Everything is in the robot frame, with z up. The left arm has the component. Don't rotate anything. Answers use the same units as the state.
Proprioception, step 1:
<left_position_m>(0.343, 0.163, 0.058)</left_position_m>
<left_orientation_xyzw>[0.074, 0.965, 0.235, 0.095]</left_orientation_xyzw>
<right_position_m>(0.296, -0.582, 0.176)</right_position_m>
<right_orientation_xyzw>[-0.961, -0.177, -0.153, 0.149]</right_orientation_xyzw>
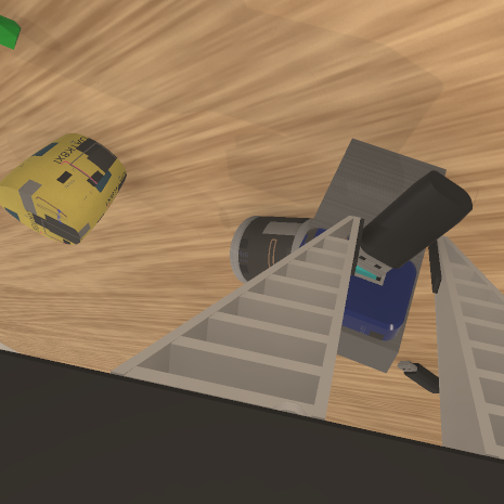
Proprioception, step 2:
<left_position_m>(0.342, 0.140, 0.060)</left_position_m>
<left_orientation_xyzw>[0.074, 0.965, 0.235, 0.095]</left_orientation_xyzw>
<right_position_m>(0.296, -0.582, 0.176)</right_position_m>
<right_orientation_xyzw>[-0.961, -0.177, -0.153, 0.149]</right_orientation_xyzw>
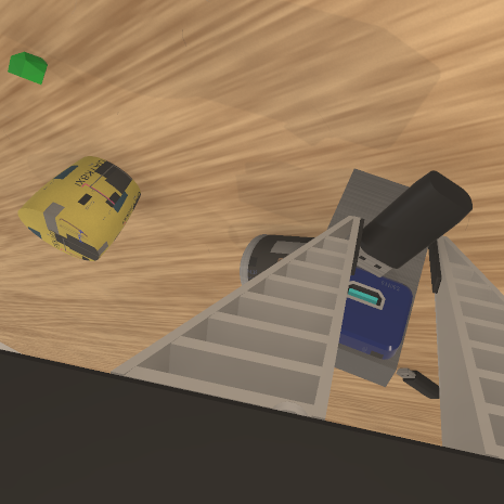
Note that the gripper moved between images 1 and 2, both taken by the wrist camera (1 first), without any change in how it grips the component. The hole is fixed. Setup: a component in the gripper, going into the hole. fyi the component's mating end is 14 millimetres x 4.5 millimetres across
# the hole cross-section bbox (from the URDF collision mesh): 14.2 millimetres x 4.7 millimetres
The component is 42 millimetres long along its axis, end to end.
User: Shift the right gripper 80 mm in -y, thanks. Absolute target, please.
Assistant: (0.296, -0.662, 0.176)

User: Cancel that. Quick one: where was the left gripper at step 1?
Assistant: (0.343, 0.163, 0.058)
